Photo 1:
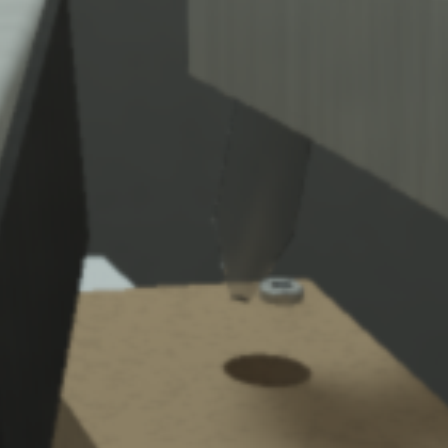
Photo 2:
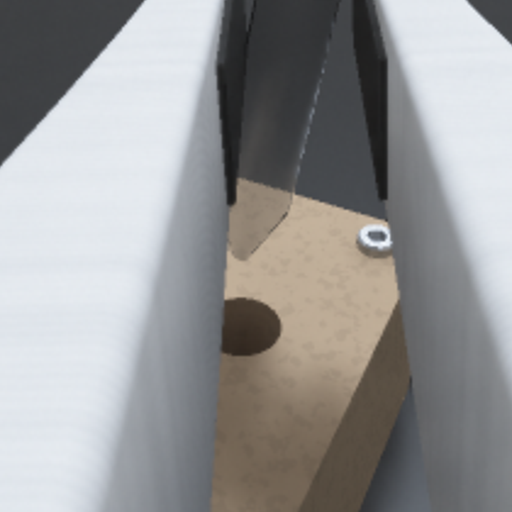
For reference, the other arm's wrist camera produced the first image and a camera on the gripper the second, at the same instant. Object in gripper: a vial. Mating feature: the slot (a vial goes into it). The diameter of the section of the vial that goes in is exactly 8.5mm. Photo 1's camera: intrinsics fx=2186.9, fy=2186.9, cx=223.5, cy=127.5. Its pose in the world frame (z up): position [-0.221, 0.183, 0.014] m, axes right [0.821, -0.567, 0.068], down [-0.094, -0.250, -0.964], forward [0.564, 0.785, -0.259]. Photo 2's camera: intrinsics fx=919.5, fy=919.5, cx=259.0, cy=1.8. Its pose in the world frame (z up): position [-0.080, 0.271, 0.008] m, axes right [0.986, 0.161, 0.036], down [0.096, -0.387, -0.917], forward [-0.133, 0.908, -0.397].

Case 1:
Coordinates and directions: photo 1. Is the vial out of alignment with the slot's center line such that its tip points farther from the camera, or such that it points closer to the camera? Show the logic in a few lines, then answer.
If it were straight, the vial would be seen about 71° from end-on
It's seen about 76° from end-on
Its upper end leans 76 - 71 = 5° farther from the camera, so its tip points closer to the camera
So: closer
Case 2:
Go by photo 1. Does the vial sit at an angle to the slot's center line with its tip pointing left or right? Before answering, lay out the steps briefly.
Tip at [240, 298]
10 mm back along its center line: [257, 205]
If it were straight, that would be at [246, 206]
The difference has a component of 10.4 px right
At about 9.73 px/mm, that's 10.4 / 9.73 = 1.1 mm
Its upper end leans asin(1.1 / 10) = 6° that way, so its tip points left
So: left
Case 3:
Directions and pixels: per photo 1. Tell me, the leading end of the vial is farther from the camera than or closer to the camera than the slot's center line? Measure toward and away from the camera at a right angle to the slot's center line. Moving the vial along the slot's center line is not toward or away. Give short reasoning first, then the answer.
Photo 1: tip at [240, 298], slot at [267, 370]
Photo 2: tip at [240, 254], slot at [241, 325]
Let g be the gap along the axis, d the offset away from photo 1's camera, and s the offset to the right in photo 1
s ≈ -3.4 mm
In photo 1 it looks 7.1 mm out along the axis: 0.93 g + 0.36 d = 7.1
In photo 2 it looks -0.3 mm across the axis (right is positive): 0.72 d + 0.7 s = -0.3
Solving: g = 6.5 mm, d = 2.9 mm
So: farther
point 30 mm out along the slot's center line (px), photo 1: [289, 89]
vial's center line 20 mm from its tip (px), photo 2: [273, 106]
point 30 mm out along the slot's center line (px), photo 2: [249, 95]
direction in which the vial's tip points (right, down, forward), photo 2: [-0.18, 0.90, 0.40]
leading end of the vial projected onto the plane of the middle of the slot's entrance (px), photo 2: [239, 299]
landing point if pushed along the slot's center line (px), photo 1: [235, 358]
